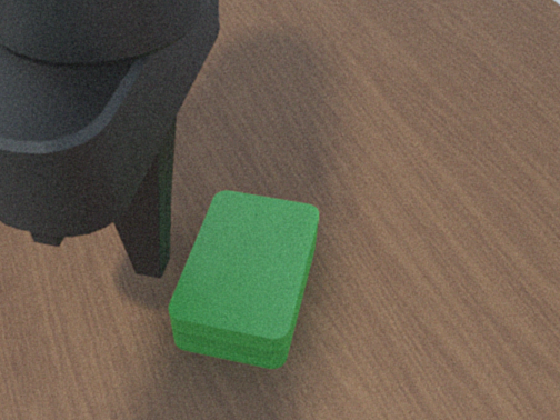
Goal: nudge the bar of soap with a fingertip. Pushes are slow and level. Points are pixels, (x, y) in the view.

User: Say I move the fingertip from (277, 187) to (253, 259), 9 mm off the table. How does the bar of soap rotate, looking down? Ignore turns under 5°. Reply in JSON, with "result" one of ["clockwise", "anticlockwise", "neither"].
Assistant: {"result": "neither"}
